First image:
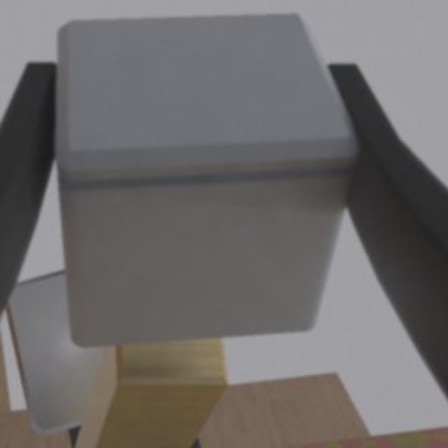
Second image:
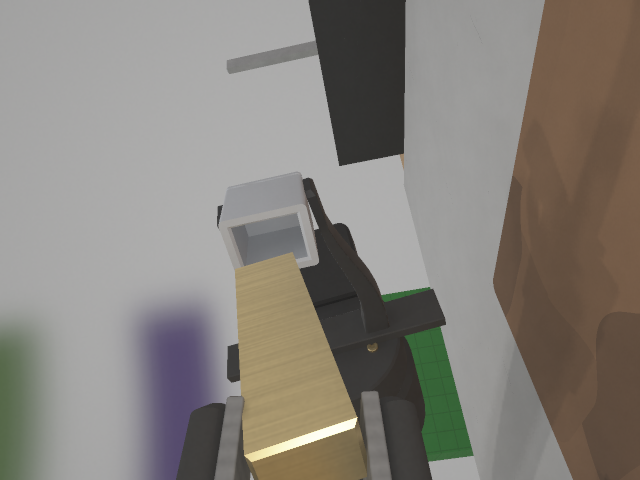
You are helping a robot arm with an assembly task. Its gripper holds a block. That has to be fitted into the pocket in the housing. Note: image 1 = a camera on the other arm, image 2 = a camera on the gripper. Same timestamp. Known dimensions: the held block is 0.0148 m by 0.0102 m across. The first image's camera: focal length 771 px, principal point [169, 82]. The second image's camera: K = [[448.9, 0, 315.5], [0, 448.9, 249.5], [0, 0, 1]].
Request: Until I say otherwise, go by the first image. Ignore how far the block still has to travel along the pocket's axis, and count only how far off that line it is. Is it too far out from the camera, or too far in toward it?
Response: Too far out from the camera, 2.7 mm.

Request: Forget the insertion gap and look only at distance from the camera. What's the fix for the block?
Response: Move it toward the camera.

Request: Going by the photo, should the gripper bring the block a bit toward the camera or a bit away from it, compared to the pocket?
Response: A bit toward the camera, 2.7 mm.

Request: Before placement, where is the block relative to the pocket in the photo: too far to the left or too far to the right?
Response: It's too far to the left.

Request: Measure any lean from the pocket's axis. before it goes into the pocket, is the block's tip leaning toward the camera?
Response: yes

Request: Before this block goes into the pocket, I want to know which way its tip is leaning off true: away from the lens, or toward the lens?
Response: Toward the lens

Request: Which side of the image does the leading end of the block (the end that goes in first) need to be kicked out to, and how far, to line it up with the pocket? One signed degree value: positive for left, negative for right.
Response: 9°

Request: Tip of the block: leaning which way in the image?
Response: Right

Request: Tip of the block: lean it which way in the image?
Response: Left
